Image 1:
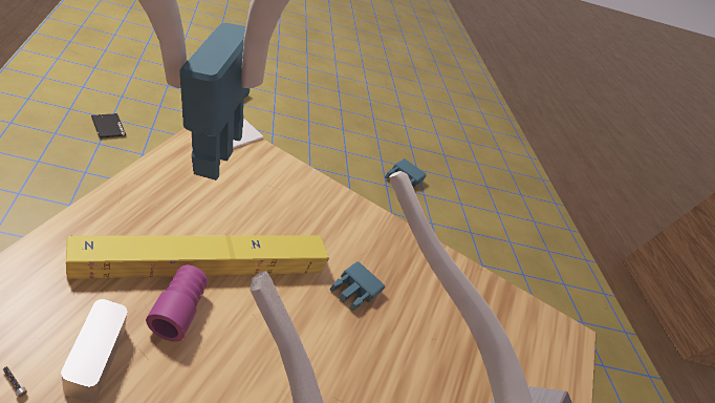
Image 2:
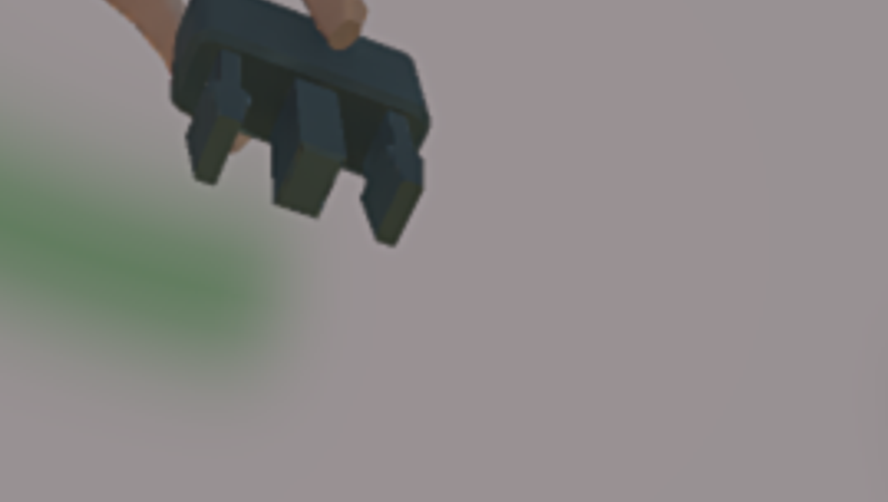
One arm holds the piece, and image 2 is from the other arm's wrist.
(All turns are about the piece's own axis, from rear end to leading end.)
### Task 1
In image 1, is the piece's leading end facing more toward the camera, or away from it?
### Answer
away
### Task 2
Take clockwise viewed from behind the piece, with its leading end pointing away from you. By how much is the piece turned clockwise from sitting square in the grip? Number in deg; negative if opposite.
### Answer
22
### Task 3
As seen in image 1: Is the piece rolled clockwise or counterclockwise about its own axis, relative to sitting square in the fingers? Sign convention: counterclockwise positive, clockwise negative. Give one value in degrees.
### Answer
-22
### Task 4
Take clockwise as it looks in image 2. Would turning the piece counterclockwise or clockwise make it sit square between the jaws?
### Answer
clockwise
